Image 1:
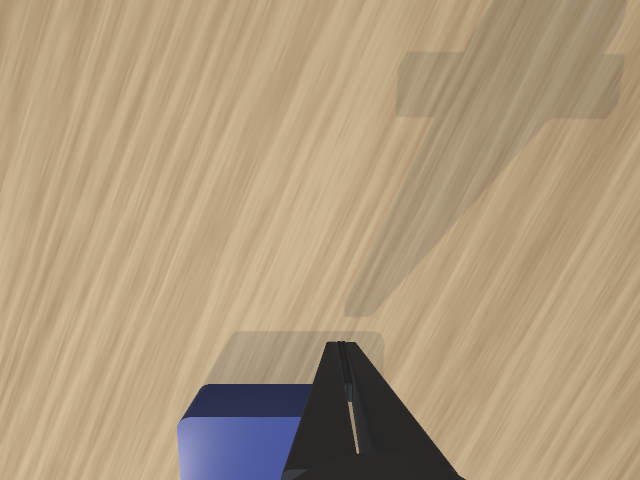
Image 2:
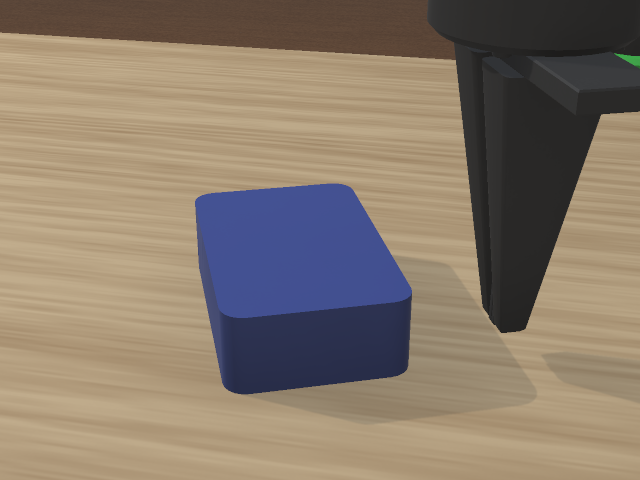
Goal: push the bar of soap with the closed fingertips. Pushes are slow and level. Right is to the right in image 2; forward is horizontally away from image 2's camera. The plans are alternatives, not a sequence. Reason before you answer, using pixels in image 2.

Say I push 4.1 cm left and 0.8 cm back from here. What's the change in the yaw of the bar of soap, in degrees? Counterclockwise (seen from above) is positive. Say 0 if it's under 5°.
Center of mass: (294, 276)
Path: (503, 320) to (372, 335)
Looking along the push, its line passes 3.9 cm left of the center of mass.
Pushing on the left turns it clockwise.
Answer: -14

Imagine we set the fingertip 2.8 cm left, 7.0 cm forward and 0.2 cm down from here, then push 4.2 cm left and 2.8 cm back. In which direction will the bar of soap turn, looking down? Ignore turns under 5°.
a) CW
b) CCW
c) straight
Center of mass: (294, 276)
Path: (395, 227) to (280, 261)
Looking along the push, its line passes 1.6 cm right of the center of mass.
Pushing on the right turns it counterclockwise.
Answer: b

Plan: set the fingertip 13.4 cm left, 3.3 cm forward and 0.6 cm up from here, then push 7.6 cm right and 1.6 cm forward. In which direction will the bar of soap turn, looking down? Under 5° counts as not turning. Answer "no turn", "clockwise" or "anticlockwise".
Center of mass: (294, 276)
Path: (89, 252) to (317, 231)
Looking along the push, its line passes 2.1 cm left of the center of mass.
Pushing on the left turns it clockwise.
Answer: clockwise

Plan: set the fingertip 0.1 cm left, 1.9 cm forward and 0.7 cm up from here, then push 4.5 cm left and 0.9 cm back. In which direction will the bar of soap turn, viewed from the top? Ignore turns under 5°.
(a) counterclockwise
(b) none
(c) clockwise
Center of mass: (294, 276)
Path: (492, 272) to (353, 286)
Looking along the push, its line passes 2.1 cm left of the center of mass.
Pushing on the left turns it clockwise.
Answer: c

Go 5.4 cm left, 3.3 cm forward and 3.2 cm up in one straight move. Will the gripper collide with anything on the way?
Path of the gripper's tip: (503, 320) to (326, 183)
Height above the table: 1.2 cm to 4.4 cm
Nothing is in the way.
Answer: No

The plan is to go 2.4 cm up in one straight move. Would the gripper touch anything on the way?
Path of the gripper's tip: (503, 320) to (510, 251)
Height above the table: 1.2 cm to 3.6 cm
Nothing is in the way.
Answer: No

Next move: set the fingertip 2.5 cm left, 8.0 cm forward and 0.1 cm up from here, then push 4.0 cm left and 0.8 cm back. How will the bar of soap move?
Center of mass: (294, 276)
Path: (402, 209) to (297, 219)
Looking along the push, its line passes 4.4 cm right of the center of mass.
Pushing on the right turns it counterclockwise.
Answer: It slides, and turns counterclockwise by about 20° (seen from above).

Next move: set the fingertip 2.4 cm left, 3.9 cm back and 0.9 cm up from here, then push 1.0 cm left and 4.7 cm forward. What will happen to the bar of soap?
Center of mass: (294, 276)
Path: (440, 367) to (392, 282)
Looking along the push, its line passes 2.7 cm right of the center of mass.
Pushing on the right turns it counterclockwise.
Answer: It slides, and turns counterclockwise by about 15° (seen from above).
